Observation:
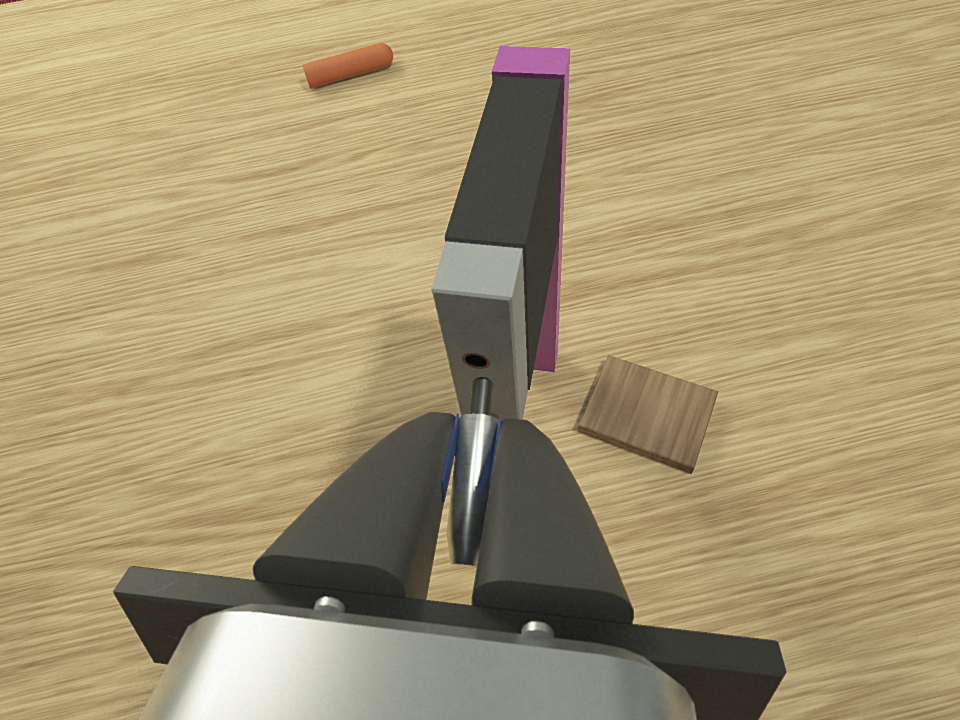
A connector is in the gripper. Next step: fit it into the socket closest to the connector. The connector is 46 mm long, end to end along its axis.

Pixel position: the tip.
x=483, y=379
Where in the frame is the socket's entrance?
x=476, y=360
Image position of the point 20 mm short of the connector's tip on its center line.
x=475, y=454
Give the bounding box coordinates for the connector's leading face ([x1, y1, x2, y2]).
[475, 377, 490, 382]
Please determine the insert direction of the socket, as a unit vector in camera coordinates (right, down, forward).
[0.20, -0.83, 0.52]
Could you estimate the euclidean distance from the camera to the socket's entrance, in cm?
16.5 cm
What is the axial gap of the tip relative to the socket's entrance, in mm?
5 mm
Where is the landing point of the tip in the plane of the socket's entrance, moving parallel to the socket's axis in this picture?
x=486, y=363
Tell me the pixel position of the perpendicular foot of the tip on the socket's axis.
x=472, y=376
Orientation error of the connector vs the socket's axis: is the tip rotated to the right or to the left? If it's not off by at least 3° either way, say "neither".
left
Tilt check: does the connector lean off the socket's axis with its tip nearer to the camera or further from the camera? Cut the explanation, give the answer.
nearer
